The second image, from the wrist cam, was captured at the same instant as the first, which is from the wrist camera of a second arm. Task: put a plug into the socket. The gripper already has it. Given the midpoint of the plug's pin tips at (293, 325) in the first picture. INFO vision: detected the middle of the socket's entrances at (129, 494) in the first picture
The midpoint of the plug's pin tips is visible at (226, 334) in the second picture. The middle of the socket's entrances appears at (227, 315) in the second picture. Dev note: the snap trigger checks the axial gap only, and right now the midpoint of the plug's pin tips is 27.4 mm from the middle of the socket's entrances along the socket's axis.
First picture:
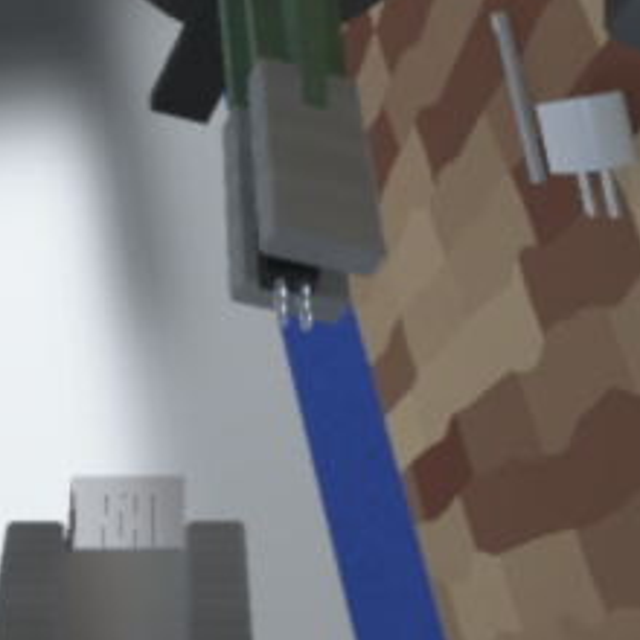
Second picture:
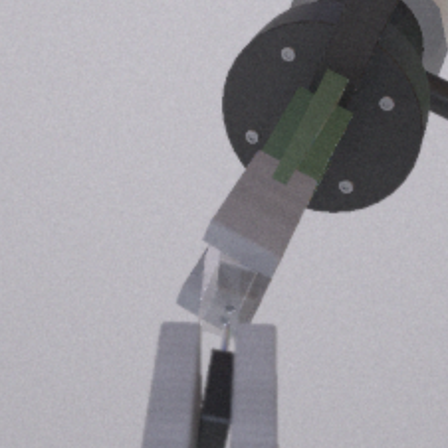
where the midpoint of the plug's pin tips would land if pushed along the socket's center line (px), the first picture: (312, 522)

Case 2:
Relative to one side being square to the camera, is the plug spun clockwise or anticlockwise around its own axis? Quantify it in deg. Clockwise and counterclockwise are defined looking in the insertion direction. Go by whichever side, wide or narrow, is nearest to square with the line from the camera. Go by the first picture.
Unclear from this view: probably between 3 degrees anticlockwise and 35 degrees anticlockwise. I'd look again from closer, or from another side.
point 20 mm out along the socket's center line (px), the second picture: (222, 395)
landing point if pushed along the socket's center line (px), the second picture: (232, 229)
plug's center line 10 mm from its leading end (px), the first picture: (288, 268)

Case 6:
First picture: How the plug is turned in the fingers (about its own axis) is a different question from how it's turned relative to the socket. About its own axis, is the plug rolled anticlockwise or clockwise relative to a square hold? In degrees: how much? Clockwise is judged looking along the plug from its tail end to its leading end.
clockwise, 8 degrees

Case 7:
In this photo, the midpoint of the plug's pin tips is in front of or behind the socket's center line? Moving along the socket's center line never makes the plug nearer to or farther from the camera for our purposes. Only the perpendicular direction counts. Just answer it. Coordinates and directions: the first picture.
behind

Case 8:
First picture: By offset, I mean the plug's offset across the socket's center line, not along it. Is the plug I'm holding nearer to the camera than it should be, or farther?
It's farther than it should be.

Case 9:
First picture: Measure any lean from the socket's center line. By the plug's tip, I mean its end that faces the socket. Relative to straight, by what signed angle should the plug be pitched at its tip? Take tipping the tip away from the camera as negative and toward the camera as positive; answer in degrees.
-3°

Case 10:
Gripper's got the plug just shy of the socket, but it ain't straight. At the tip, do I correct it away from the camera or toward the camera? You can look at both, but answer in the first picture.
Away
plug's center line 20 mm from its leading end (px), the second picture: (212, 436)
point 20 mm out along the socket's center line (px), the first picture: (134, 343)
